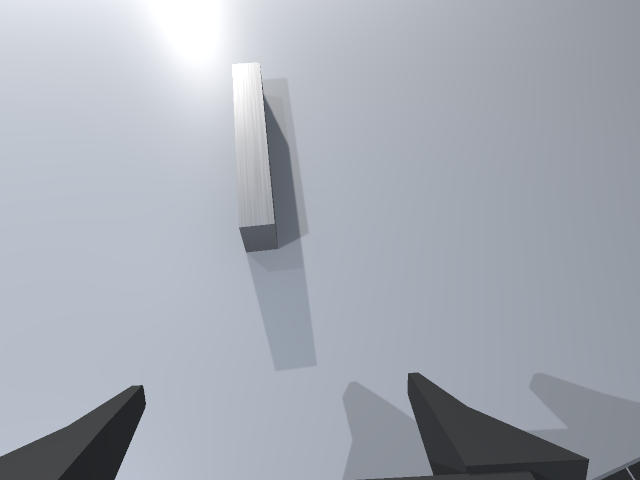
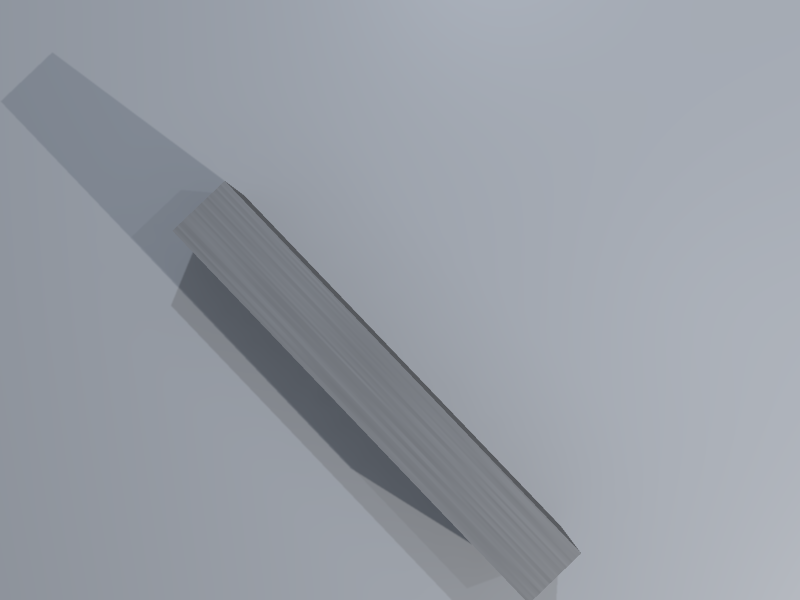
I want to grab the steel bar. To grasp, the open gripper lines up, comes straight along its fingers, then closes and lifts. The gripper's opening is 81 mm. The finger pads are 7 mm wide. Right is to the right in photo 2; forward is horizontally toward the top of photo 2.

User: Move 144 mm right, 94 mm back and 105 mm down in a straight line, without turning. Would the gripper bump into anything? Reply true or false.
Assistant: true
